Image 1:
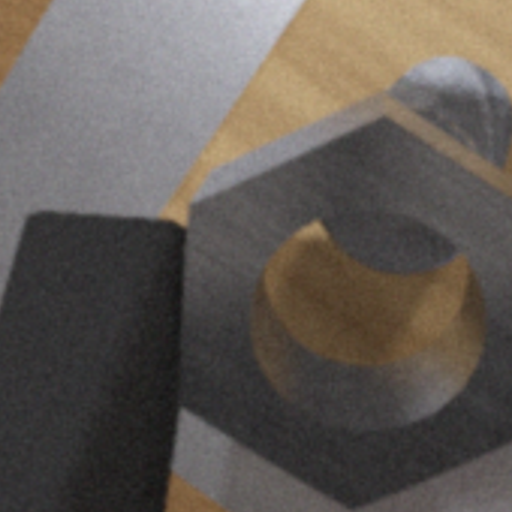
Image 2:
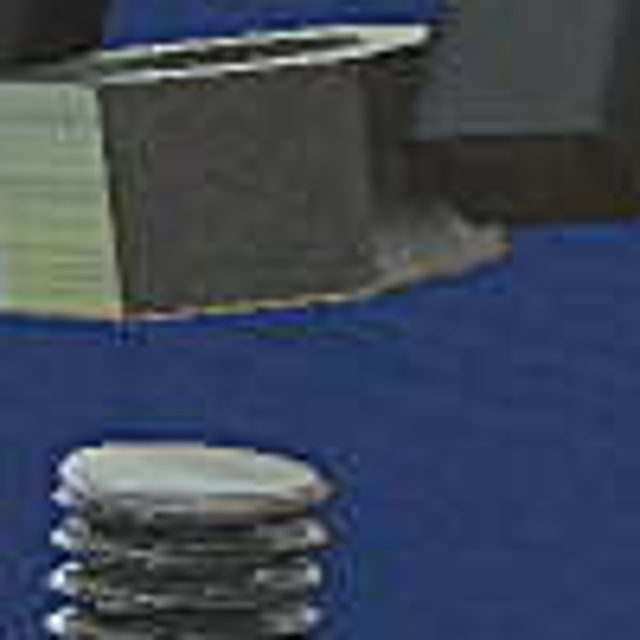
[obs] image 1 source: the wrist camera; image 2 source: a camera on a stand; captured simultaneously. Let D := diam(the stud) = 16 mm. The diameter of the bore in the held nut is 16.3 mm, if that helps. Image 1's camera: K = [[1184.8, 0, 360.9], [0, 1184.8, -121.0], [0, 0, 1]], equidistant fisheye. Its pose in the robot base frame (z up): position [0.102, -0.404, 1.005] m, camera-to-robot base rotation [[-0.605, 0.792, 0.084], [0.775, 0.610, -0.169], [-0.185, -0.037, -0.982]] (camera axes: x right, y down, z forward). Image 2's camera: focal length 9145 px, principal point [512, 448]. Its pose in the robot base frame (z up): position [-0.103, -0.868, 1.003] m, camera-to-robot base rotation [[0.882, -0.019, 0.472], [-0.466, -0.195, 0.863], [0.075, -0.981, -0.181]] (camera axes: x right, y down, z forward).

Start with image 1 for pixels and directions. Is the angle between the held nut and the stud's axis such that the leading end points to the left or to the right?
Left

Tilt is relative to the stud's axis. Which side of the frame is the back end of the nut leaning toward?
Right

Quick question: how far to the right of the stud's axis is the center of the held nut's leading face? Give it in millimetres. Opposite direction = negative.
-1.0

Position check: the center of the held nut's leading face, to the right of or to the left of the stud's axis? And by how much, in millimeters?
Left, 1.0 mm

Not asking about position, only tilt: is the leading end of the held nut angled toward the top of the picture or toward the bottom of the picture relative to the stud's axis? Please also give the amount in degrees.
Down, 1 degree

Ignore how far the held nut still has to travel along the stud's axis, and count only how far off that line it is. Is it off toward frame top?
No

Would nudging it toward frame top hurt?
No

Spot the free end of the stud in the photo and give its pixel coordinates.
[399, 193]

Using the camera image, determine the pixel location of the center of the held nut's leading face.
[366, 271]

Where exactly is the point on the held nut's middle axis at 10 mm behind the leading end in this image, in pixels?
[367, 308]

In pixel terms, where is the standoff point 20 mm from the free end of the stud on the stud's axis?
[356, 254]

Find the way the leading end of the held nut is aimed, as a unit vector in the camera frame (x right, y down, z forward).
[0.00, 0.05, 1.00]

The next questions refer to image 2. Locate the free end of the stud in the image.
[192, 468]

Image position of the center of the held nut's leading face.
[252, 286]

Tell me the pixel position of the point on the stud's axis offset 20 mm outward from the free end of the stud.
[216, 127]

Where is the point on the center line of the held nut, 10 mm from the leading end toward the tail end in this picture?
[233, 116]

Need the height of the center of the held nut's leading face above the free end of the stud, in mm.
10.3 mm

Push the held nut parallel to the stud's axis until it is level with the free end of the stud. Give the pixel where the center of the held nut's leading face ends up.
[240, 460]

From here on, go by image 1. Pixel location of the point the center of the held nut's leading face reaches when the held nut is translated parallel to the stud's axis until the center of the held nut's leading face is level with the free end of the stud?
[387, 238]

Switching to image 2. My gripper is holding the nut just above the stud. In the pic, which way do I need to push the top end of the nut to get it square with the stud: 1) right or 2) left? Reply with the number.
1
